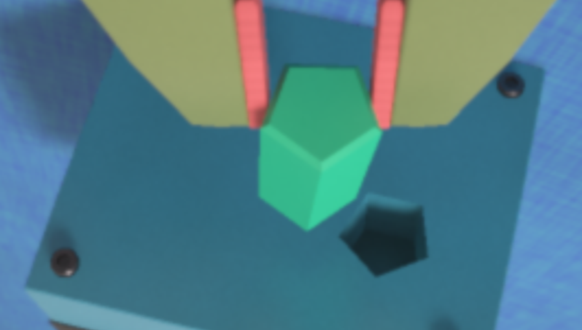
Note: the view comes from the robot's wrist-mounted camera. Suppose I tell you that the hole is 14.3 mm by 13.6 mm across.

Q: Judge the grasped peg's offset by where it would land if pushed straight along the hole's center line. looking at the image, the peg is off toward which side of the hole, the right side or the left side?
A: the left side
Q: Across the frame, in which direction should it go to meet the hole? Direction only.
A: right
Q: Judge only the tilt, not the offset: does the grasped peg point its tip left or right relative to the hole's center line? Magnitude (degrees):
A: left, 5°
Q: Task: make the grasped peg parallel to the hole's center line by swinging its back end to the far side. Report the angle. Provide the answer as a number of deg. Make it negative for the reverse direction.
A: 10
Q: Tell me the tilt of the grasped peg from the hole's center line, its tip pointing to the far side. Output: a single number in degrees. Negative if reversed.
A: 10
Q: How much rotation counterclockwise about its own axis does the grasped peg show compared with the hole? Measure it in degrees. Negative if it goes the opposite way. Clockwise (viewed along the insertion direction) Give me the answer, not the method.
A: 14
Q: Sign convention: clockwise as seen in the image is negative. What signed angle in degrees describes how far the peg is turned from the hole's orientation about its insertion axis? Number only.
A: 14
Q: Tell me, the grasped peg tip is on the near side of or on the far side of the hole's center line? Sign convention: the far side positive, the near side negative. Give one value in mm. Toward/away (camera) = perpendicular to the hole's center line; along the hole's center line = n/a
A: 2.6
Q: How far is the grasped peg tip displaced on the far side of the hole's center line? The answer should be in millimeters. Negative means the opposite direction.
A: 2.6
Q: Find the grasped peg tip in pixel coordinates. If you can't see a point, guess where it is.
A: (307, 183)
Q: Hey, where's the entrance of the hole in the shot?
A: (386, 233)
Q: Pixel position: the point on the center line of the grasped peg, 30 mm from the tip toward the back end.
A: (320, 115)
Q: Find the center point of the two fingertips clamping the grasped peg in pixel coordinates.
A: (319, 110)
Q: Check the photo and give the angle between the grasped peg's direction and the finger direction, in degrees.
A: 12°
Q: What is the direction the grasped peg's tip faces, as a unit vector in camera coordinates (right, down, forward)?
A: [-0.06, 0.08, 0.99]
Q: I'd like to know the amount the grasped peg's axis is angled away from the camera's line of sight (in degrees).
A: 16°
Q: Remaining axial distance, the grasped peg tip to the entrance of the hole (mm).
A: 11.3 mm
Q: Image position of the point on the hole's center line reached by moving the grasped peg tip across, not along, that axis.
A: (391, 204)
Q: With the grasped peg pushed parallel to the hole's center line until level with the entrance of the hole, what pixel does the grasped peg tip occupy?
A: (308, 214)
